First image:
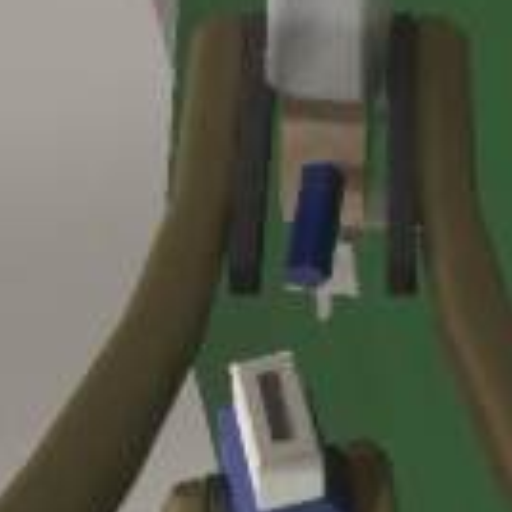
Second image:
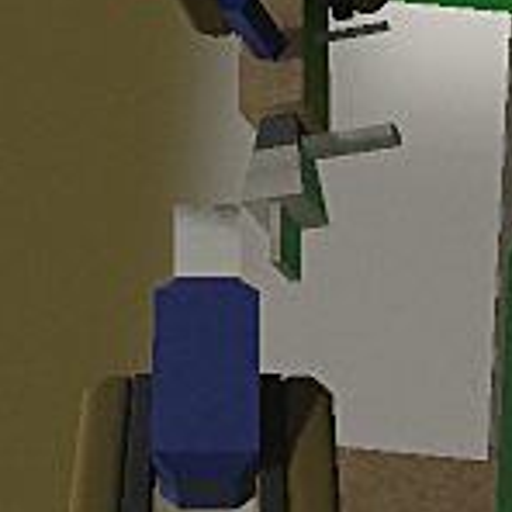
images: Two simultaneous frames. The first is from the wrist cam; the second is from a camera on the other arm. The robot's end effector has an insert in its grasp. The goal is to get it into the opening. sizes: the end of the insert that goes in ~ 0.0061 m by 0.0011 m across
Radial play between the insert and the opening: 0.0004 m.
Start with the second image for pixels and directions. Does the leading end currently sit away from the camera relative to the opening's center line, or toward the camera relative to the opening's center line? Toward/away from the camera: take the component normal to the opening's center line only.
Away
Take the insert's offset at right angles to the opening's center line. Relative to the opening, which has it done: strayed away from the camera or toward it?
away
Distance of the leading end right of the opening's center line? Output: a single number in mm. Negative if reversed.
+6.9
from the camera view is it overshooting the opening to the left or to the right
to the right
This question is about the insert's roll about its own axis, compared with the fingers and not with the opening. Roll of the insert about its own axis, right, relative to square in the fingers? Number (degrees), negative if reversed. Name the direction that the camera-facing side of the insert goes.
-5
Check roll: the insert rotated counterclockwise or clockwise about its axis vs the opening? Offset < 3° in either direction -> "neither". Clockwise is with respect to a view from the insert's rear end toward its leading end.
Clockwise
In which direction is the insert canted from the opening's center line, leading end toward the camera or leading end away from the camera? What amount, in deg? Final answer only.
3° away
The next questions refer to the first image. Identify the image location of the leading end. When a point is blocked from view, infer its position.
(327, 291)
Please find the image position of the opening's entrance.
(275, 405)
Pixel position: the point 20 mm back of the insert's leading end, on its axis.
(329, 146)
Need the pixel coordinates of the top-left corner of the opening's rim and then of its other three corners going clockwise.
(255, 374), (278, 368), (296, 438), (273, 444)
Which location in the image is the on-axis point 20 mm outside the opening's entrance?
(266, 256)
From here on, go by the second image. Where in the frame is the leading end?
(285, 271)
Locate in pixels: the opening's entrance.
(209, 228)
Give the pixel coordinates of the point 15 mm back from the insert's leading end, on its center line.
(285, 127)
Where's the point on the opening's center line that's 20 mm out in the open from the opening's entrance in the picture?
(211, 31)
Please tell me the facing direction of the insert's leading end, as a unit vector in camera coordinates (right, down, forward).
[-0.01, 0.95, -0.30]
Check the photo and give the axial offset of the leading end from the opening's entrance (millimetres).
0.3
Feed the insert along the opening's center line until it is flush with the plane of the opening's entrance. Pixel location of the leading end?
(285, 274)
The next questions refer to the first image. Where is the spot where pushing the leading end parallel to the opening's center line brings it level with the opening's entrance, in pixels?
(327, 292)
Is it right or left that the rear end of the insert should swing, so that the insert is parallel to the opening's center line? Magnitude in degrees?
1° left
